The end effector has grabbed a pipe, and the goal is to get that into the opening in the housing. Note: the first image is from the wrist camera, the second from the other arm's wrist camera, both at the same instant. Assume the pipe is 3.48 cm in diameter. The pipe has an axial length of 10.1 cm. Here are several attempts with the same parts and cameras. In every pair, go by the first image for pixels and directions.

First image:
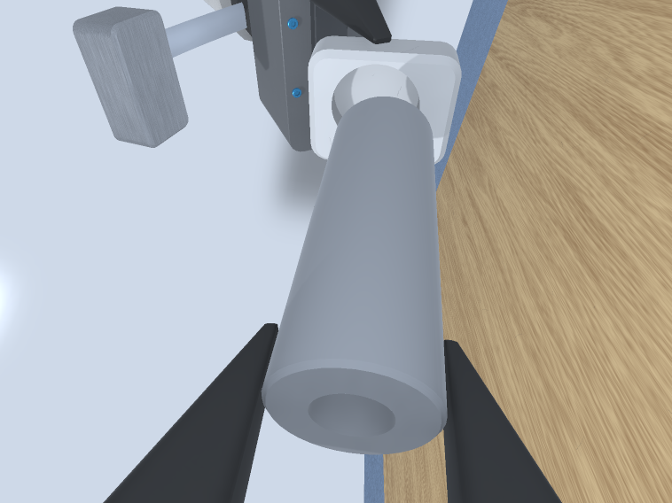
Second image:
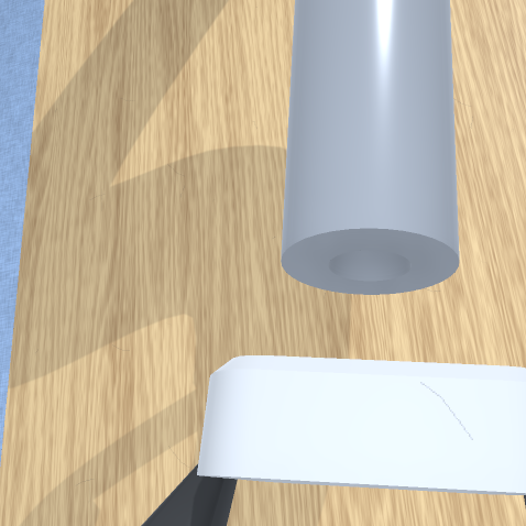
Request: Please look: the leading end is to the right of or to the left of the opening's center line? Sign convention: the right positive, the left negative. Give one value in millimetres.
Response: 4.0
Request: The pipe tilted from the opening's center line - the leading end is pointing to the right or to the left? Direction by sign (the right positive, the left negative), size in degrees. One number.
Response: 2
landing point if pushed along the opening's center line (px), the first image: (385, 108)

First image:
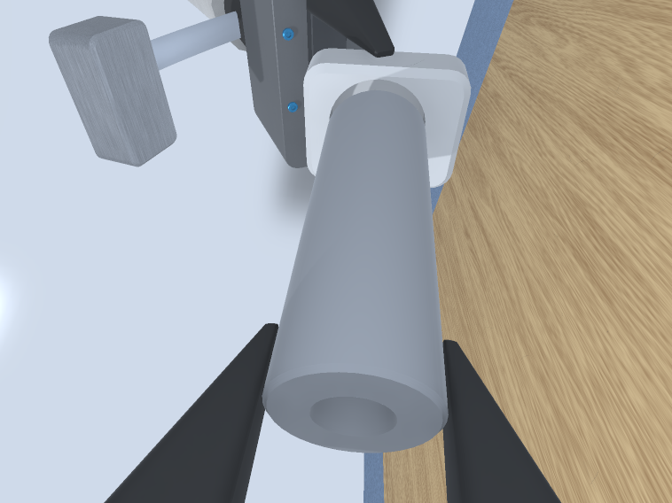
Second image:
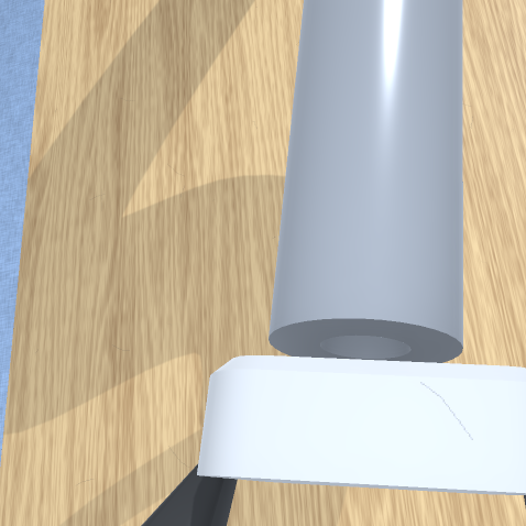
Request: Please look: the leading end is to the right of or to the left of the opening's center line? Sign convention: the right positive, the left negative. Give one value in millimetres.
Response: 0.0
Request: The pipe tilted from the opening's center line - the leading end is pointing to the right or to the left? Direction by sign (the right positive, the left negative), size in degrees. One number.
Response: 0
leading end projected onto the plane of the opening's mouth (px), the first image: (376, 126)
